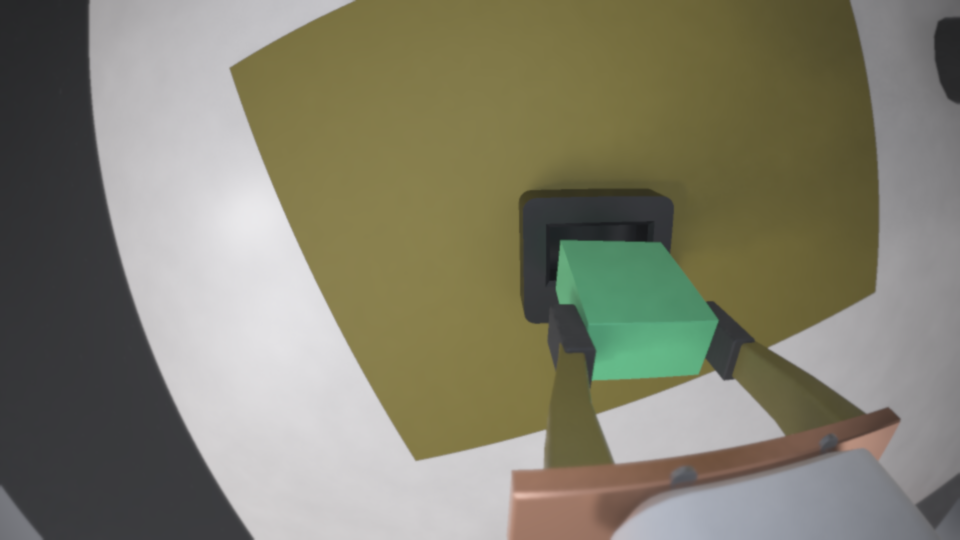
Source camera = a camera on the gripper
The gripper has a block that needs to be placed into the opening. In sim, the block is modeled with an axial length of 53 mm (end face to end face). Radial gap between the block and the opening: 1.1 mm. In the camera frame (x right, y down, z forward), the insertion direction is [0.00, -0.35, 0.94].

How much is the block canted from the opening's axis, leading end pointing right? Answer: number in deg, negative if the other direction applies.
1
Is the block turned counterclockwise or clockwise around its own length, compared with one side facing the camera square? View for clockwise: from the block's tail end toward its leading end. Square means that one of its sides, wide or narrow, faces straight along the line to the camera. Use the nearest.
Clockwise
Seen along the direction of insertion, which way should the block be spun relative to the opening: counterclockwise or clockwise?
It should be spun counterclockwise.
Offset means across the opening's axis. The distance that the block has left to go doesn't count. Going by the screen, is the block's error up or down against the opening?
The error is down on the screen.
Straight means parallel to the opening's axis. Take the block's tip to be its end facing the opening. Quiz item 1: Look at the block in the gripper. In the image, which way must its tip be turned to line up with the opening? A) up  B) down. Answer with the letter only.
B
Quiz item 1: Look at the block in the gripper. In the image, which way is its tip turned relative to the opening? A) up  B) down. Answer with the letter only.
A
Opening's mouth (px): [600, 254]
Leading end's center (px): [608, 265]
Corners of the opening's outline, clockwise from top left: [550, 228], [650, 225], [645, 277], [550, 282]
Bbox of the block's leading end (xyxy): [555, 240, 660, 288]
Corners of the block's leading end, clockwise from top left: [560, 240], [660, 242], [650, 288], [555, 288]
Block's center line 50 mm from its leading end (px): [646, 346]
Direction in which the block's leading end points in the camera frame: [0.02, -0.49, 0.87]
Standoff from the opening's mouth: 0.0110 m
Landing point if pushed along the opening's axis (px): [601, 256]
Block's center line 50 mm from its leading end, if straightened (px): [655, 324]
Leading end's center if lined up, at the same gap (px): [608, 263]
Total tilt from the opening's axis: 9 degrees
